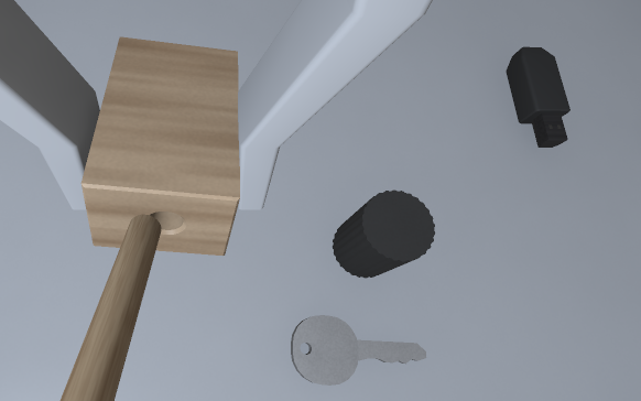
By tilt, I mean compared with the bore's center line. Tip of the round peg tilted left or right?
Right

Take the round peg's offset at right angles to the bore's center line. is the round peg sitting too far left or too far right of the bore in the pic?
too far left

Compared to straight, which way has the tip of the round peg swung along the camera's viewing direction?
Away from the camera

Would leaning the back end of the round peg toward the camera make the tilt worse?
Yes
